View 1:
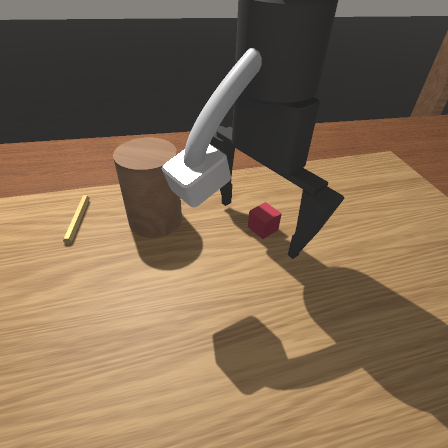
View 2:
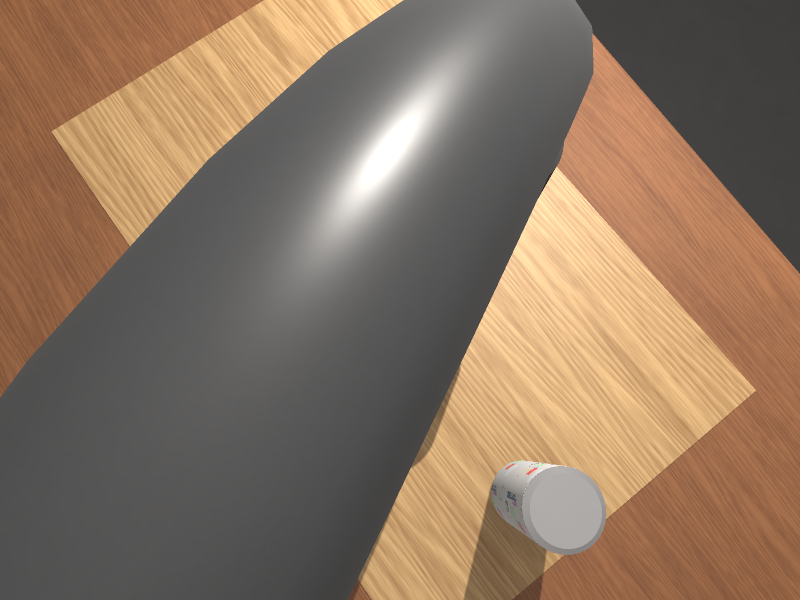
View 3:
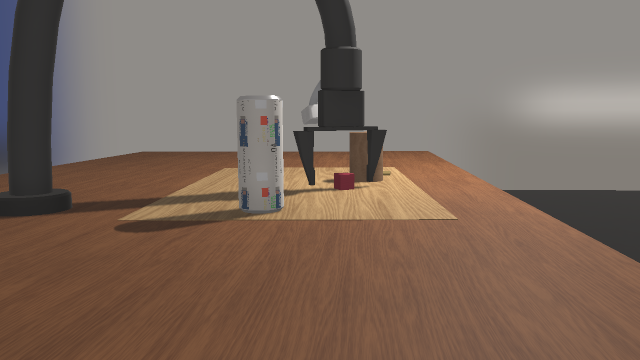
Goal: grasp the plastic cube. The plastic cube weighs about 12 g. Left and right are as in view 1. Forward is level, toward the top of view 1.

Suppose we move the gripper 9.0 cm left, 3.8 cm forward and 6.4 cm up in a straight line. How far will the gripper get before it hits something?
All the way
